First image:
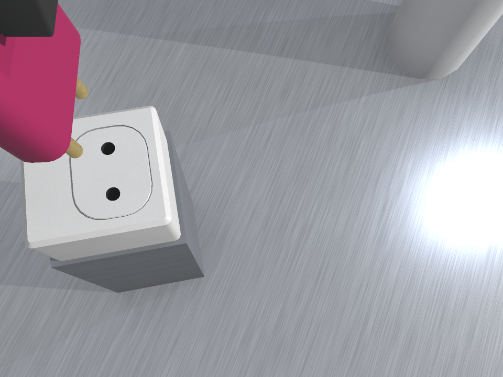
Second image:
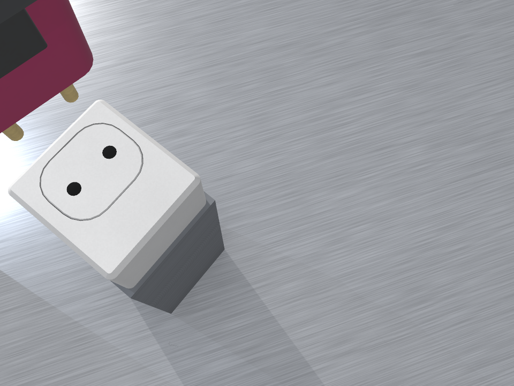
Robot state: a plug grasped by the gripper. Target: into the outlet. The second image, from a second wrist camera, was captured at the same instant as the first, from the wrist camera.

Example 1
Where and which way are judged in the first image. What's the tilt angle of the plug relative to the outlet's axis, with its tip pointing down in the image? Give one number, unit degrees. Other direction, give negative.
-1
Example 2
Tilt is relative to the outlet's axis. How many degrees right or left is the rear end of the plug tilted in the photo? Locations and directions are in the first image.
6° left.
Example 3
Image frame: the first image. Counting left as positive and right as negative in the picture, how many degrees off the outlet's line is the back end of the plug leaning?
6°
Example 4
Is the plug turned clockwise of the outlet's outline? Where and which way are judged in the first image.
Yes.
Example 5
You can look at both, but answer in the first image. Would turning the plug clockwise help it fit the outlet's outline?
No.
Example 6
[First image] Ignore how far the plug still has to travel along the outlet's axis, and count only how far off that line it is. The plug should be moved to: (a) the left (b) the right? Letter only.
a
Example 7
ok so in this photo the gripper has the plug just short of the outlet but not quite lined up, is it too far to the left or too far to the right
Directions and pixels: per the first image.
too far to the right
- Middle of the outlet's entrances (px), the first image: (110, 170)
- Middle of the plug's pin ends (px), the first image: (79, 122)
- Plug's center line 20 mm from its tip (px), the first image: (46, 90)
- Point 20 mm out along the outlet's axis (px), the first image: (95, 151)
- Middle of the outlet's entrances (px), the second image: (92, 170)
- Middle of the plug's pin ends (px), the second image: (44, 115)
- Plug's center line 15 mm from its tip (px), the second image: (26, 93)
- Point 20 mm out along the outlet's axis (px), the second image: (74, 150)
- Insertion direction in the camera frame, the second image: [-0.03, 0.29, 0.96]
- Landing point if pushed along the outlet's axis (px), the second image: (89, 166)
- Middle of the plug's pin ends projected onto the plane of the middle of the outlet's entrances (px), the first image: (115, 171)
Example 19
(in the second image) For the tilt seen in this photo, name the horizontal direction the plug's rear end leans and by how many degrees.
Right, 5°
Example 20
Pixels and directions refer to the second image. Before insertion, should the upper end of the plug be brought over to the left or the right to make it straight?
left
